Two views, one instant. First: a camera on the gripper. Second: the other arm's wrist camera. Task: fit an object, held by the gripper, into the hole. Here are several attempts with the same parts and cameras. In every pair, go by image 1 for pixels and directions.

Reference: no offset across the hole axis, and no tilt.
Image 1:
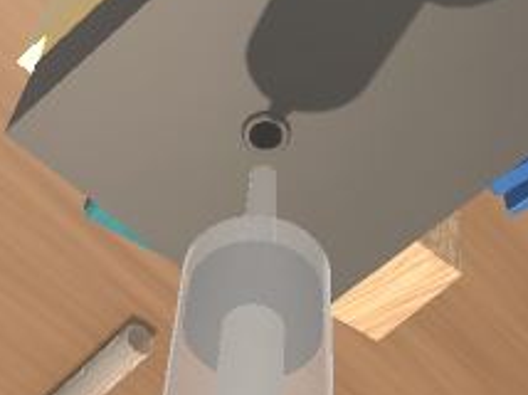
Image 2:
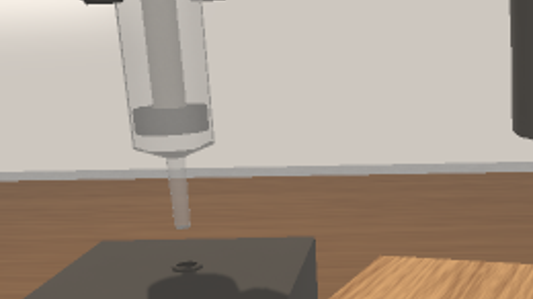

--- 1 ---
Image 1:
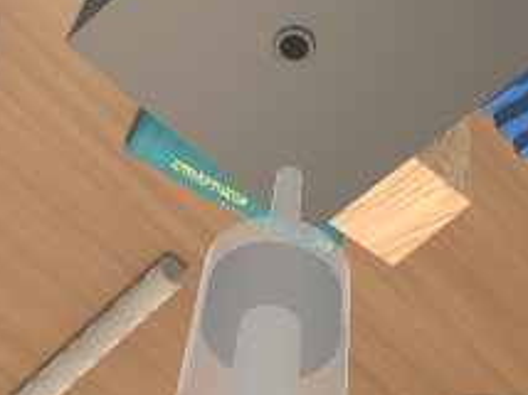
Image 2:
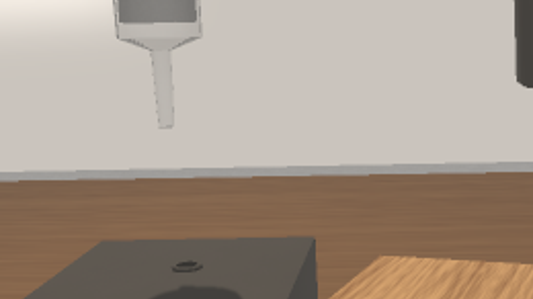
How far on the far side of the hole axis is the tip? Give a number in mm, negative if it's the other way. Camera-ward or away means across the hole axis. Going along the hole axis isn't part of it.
1.4

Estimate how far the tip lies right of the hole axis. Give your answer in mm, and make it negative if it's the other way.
0.8
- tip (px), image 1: (289, 176)

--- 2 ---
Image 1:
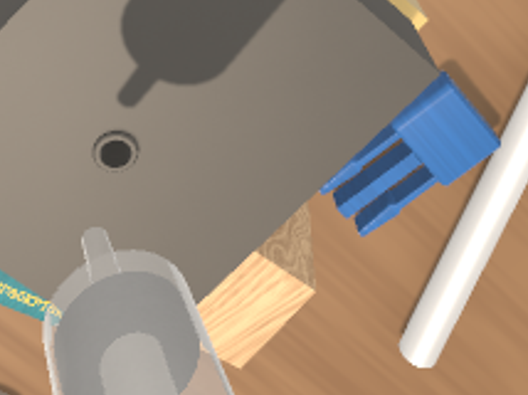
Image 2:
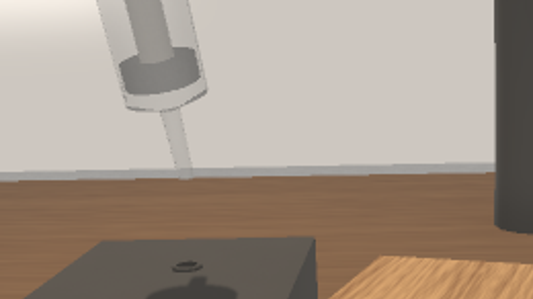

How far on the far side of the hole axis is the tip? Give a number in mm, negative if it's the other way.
0.5

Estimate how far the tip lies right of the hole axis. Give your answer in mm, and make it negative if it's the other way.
-2.8

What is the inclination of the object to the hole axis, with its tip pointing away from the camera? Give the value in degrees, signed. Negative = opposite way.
7.0
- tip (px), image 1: (94, 238)

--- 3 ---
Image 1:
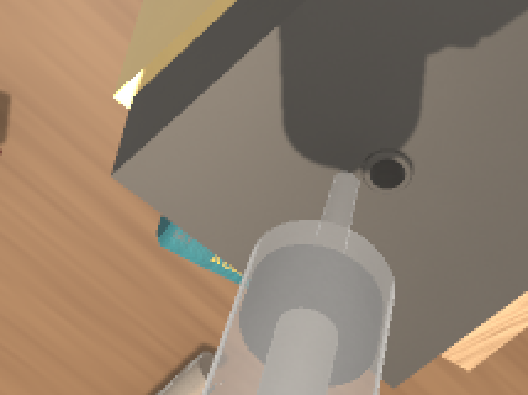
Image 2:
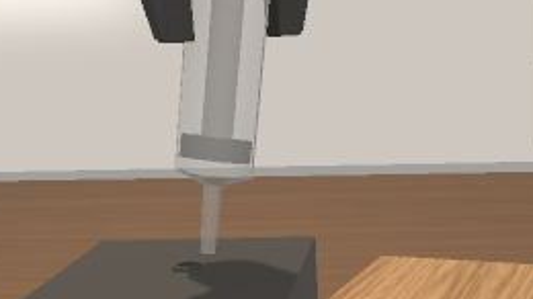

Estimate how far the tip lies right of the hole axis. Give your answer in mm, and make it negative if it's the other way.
-6.8

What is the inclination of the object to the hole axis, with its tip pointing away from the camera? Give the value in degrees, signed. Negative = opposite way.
1.3
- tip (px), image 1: (346, 181)

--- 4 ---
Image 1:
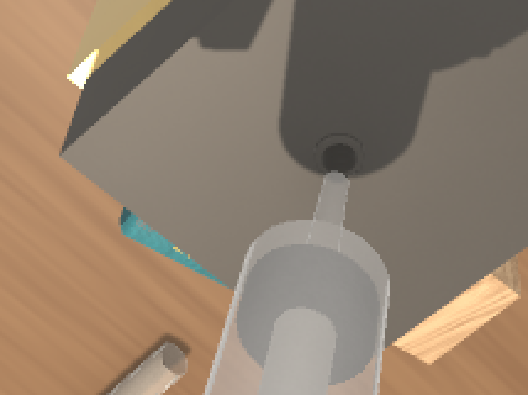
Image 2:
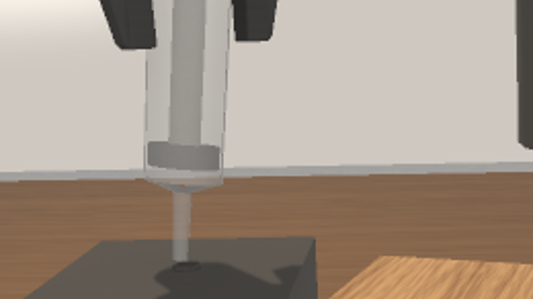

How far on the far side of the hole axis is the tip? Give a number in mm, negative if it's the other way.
4.2

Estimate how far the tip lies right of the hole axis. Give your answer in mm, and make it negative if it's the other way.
-0.6

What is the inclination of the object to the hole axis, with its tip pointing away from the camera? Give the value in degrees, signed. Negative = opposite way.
1.0
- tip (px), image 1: (336, 181)
